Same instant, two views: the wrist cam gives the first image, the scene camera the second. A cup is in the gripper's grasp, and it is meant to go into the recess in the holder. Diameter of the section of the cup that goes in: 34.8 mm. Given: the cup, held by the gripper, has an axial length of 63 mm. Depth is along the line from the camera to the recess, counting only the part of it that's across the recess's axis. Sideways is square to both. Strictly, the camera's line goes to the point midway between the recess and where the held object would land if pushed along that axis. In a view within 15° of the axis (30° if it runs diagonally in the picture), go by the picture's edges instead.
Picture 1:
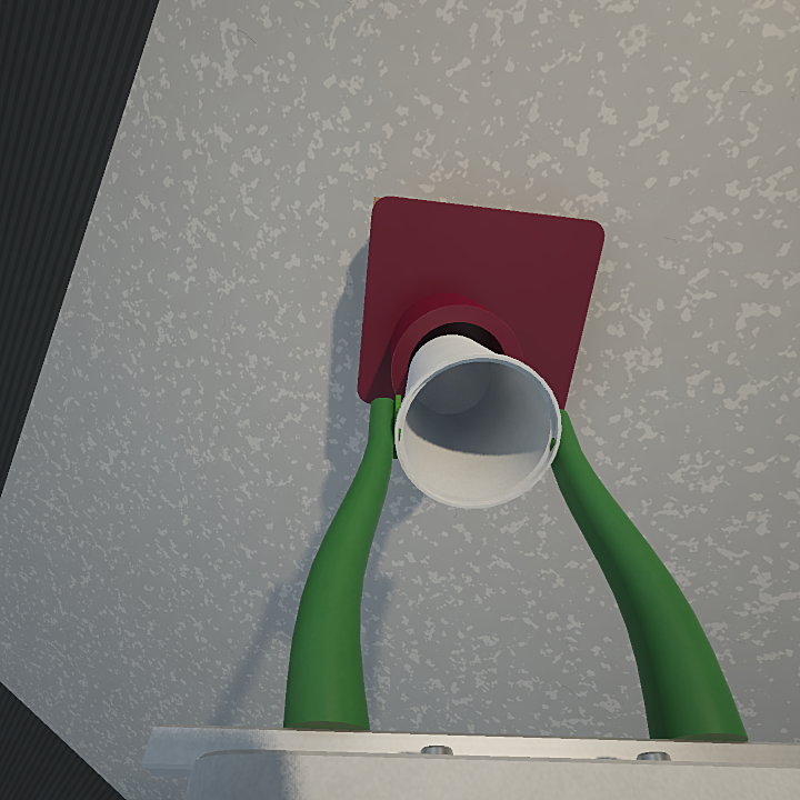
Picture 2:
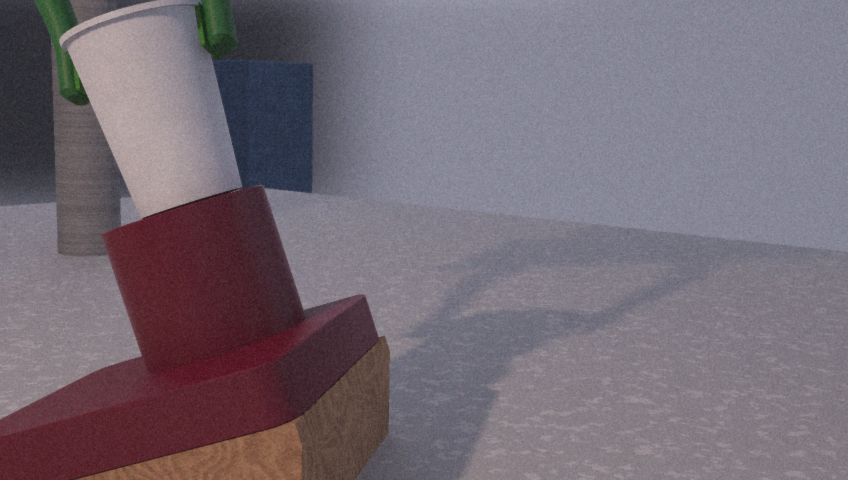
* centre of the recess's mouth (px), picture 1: (457, 372)
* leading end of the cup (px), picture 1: (450, 376)
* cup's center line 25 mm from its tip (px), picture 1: (459, 395)
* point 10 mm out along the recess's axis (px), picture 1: (460, 378)
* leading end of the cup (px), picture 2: (192, 203)
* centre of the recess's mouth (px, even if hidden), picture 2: (183, 209)
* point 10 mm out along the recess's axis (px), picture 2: (174, 180)
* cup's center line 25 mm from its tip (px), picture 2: (168, 131)
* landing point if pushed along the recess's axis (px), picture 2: (193, 206)
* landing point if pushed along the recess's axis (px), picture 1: (449, 375)
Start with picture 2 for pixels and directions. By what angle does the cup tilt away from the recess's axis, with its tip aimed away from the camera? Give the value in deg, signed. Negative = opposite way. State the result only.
0
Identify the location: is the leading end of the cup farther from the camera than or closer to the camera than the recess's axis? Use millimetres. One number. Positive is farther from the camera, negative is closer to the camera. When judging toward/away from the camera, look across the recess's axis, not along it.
0.5
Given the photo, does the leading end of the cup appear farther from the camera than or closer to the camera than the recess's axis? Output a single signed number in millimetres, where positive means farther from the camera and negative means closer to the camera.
0.5
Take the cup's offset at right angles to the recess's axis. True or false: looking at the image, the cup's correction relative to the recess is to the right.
False
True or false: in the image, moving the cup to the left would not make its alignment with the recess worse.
True
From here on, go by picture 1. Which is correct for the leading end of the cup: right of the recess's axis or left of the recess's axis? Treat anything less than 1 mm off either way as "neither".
left
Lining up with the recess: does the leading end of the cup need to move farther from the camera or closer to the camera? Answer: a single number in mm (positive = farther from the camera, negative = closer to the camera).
0.0
